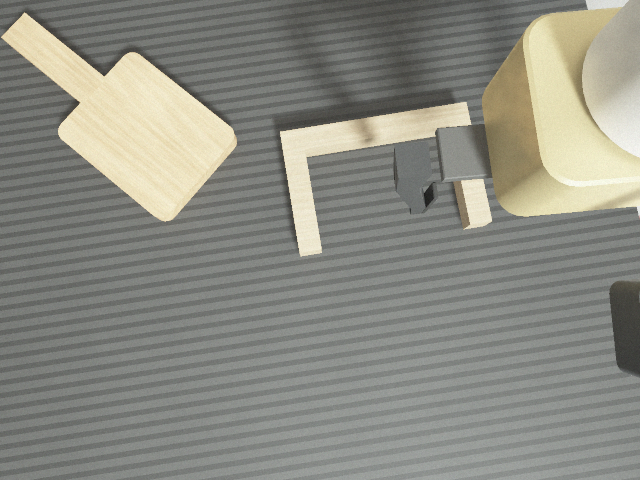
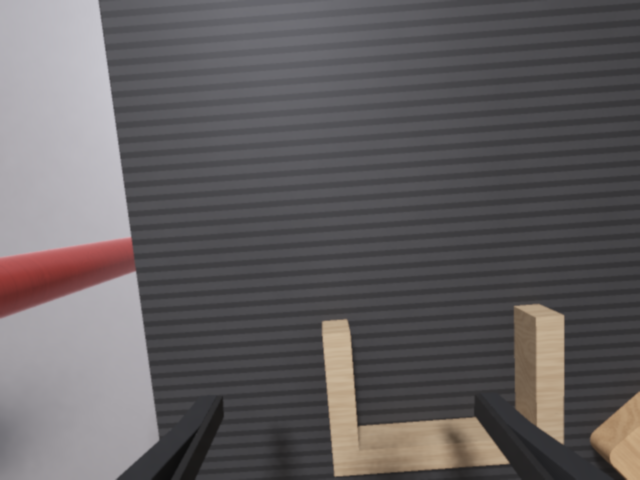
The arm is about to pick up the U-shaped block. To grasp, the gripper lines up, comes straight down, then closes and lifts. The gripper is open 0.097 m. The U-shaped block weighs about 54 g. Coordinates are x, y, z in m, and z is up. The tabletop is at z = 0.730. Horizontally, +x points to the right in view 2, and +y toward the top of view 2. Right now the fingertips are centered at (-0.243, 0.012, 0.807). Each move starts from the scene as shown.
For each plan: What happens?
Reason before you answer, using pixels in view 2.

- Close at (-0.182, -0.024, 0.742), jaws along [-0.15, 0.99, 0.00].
Open fingertips: (430, 315) and (447, 462)
Their height above the table: 0.012 m
Way in: clear.
The fingers overlap it by 0.008 m from their tips.
Width at the pads: 0.015 m
Once gripped, the pads press on it head-on.
Weight: about 54 g
Center of mass: (440, 408), 0.024 m horizontally from the middle of where it's gripped
The pads can hold that.
Answer: It's held firmly, and lifts cleanly.

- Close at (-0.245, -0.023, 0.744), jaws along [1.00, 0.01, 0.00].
Open fingertips: (255, 392) and (415, 391)
Their height above the table: 0.014 m
Way in: clear.
The fingers overlap it by 0.006 m from their tips.
Width at the pads: 0.015 m
Once gripped, the pads press on it head-on.
Weight: about 54 g
Center of mass: (440, 408), 0.064 m horizontally from the middle of where it's gripped
The pads can hold that.
Answer: It's held firmly, and lifts cleanly.
